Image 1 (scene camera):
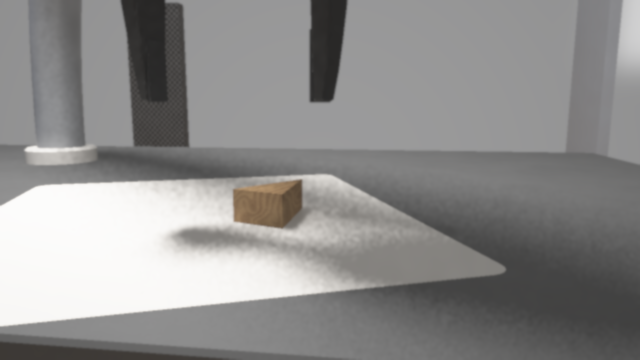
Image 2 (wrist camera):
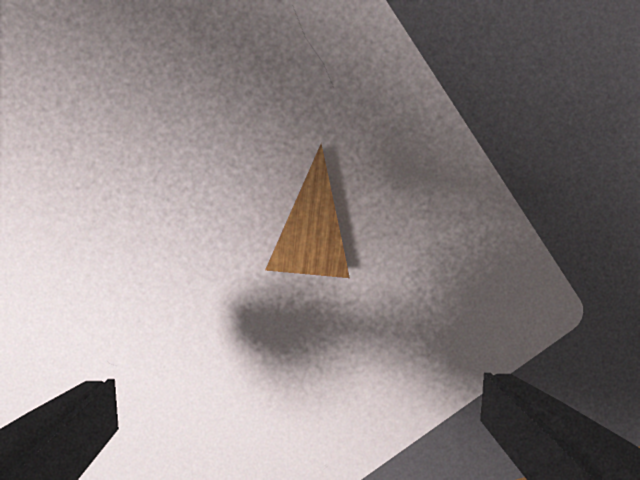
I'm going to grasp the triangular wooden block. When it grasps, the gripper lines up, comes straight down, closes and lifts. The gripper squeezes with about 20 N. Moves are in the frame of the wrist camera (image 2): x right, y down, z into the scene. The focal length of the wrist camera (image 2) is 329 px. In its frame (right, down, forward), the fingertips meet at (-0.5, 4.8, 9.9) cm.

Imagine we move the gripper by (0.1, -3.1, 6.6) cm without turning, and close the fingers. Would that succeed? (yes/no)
yes

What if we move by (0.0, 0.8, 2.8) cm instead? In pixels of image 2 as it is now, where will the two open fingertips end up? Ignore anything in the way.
(163, 387) and (445, 382)

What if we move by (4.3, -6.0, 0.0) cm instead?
(264, 198) and (620, 201)

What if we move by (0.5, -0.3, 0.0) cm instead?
(136, 393) and (498, 386)

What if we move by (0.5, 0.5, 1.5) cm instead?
(161, 395) and (475, 389)
